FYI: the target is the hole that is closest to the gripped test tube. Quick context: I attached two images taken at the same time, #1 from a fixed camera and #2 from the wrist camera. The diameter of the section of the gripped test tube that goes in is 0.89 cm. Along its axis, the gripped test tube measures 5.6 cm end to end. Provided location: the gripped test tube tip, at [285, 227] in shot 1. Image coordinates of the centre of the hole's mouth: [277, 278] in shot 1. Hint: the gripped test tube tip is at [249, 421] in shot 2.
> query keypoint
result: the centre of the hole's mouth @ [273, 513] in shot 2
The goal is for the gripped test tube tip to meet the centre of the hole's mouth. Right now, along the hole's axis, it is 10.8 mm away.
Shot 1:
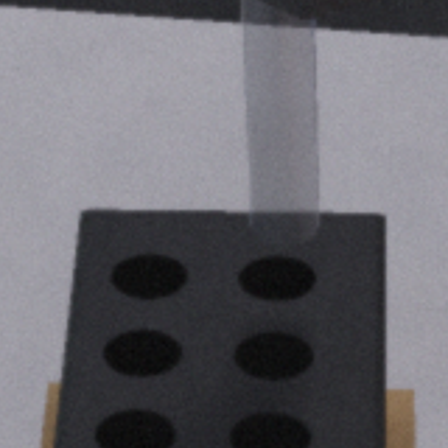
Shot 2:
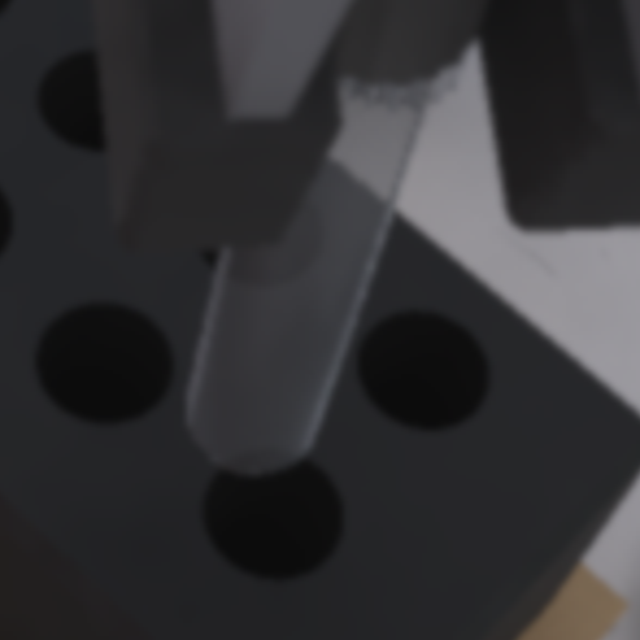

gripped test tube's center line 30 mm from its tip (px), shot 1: [279, 33]
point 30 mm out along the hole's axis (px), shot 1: [283, 88]
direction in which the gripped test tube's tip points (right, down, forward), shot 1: [0.14, 0.72, 0.68]
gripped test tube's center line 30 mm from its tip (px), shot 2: [330, 143]
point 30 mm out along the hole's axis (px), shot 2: [346, 299]
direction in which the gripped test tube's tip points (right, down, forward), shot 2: [-0.03, 0.54, 0.84]
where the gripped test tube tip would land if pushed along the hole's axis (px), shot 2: [229, 489]
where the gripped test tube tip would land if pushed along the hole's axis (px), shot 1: [283, 294]
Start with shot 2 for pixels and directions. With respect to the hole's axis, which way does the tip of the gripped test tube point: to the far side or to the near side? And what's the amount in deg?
near side, 3 degrees
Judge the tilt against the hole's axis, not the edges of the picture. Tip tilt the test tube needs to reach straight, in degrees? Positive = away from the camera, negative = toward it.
+3°
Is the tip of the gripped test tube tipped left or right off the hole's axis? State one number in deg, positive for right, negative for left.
0
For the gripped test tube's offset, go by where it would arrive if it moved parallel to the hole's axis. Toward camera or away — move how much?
0.8 mm toward the camera.
